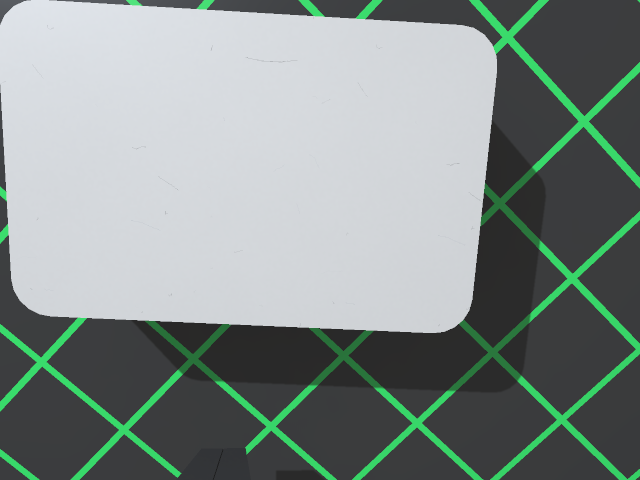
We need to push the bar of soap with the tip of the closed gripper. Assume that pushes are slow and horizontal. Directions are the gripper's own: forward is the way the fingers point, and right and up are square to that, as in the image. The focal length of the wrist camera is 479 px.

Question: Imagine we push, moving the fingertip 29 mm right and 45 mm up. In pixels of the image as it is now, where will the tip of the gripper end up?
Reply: (368, 261)

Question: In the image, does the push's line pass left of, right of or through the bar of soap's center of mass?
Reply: Right of it

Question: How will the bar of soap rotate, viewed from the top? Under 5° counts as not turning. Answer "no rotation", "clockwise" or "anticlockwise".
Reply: anticlockwise

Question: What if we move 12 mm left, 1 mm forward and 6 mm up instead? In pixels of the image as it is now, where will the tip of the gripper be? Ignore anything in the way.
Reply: (165, 447)

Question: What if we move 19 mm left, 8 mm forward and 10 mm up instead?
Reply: (140, 414)
